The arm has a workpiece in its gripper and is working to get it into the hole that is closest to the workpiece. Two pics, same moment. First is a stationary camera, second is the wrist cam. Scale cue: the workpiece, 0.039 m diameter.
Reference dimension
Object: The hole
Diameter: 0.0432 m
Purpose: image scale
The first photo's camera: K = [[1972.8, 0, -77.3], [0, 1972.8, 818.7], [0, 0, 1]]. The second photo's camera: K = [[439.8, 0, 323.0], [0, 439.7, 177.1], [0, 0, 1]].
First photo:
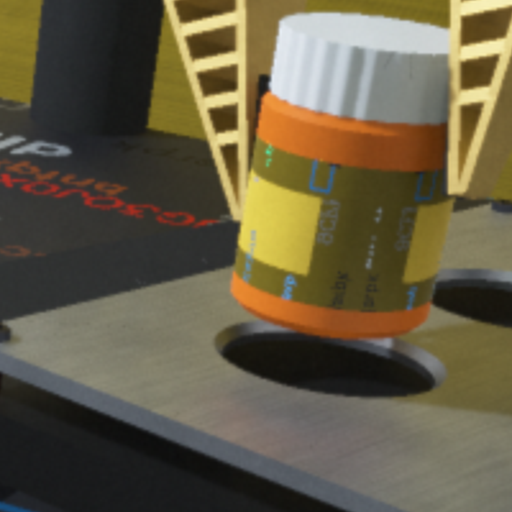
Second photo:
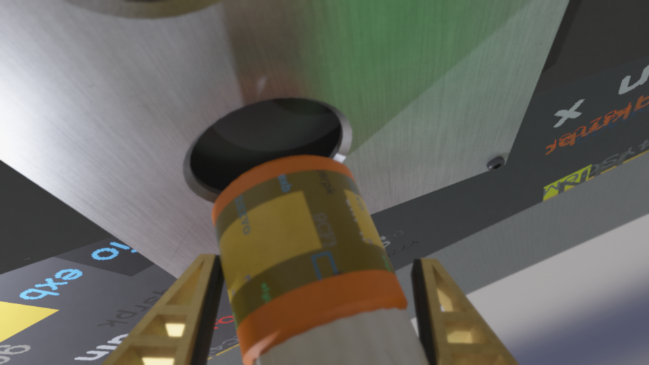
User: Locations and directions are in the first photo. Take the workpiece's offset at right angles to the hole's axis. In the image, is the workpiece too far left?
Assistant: Yes
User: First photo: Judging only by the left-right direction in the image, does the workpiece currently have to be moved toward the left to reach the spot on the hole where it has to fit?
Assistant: No
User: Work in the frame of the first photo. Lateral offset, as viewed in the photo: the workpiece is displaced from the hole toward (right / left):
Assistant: Left
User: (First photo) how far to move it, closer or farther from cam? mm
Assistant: farther, 3 mm
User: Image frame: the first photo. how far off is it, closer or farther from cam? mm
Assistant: closer, 3 mm
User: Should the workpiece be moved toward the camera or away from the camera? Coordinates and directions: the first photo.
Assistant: away from the camera
